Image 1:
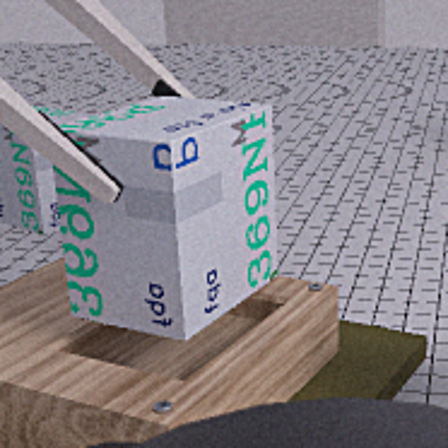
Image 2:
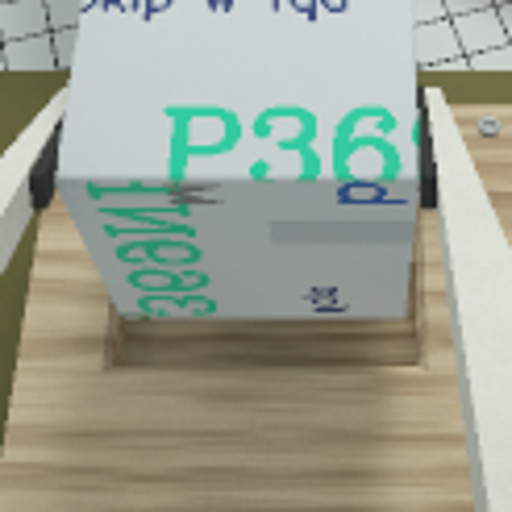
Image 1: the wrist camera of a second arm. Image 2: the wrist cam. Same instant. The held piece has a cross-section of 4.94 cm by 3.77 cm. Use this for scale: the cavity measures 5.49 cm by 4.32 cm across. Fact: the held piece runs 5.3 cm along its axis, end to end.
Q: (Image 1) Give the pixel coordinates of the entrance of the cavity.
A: (175, 321)
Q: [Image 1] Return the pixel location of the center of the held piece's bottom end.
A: (180, 295)
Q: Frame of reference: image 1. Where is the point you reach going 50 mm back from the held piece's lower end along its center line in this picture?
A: (167, 127)
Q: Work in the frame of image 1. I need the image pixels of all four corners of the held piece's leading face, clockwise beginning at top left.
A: (74, 317), (176, 259), (276, 276), (185, 341)
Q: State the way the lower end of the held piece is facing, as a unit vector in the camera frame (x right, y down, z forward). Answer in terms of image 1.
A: [0.01, 0.94, 0.35]
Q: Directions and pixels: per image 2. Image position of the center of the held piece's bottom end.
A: (267, 219)
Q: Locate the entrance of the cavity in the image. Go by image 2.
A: (269, 251)
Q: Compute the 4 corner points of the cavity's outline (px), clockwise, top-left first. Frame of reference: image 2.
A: (136, 150), (412, 150), (418, 364), (110, 364)
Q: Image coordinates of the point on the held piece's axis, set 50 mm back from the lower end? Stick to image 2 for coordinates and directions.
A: (245, 73)
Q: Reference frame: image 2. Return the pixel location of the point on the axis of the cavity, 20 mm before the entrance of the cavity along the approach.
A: (262, 204)
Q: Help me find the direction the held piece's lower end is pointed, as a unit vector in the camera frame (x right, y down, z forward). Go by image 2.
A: [0.00, 0.54, 0.84]
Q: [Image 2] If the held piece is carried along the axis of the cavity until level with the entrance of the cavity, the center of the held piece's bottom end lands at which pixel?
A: (270, 239)
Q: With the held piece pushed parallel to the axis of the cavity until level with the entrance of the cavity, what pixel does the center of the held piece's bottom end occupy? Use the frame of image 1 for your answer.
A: (182, 323)
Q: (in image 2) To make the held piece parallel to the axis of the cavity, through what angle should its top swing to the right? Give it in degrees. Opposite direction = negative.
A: 0.0
